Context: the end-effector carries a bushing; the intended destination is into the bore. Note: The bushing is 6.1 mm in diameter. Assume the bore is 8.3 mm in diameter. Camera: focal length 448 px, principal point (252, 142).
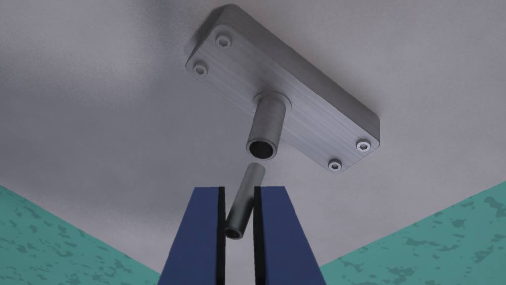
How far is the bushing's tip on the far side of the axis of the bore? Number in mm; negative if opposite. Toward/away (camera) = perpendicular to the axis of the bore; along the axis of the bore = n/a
0.7
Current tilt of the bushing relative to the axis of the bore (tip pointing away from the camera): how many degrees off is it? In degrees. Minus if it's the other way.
-1
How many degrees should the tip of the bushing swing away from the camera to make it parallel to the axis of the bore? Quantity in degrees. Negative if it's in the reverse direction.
1
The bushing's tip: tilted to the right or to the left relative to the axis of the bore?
Right
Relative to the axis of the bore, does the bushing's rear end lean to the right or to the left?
Left
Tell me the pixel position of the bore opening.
(261, 150)
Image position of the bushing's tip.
(256, 169)
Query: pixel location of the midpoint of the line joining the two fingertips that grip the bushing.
(239, 204)
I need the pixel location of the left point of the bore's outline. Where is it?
(249, 147)
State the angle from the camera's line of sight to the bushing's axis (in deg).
48°
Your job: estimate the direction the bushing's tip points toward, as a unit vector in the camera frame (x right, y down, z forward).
[0.27, -0.66, 0.70]
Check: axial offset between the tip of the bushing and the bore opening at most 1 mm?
No
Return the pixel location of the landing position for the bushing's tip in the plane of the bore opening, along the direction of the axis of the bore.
(261, 151)
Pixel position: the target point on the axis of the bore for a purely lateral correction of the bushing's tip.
(256, 167)
